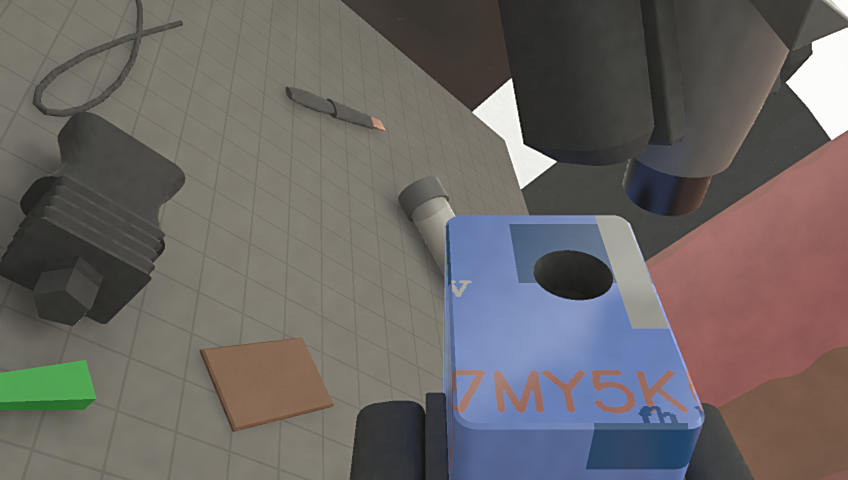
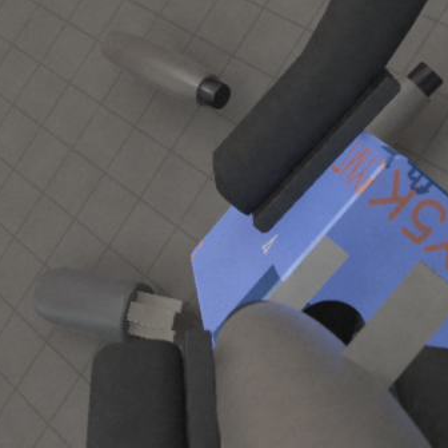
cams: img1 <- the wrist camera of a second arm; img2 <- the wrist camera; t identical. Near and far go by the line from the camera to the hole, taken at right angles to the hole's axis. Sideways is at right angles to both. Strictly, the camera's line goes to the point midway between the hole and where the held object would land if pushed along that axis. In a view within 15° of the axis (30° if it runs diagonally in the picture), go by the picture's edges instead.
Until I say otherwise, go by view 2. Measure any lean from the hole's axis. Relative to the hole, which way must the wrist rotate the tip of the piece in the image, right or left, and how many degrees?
Right, 4 degrees
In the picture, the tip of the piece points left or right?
left
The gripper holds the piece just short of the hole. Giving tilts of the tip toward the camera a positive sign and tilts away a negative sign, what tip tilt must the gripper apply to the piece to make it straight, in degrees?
+4°
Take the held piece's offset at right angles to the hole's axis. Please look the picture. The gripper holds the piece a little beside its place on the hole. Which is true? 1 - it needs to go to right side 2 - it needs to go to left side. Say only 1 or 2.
1
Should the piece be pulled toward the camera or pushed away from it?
pushed
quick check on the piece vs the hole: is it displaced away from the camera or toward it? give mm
toward the camera, 5.9 mm
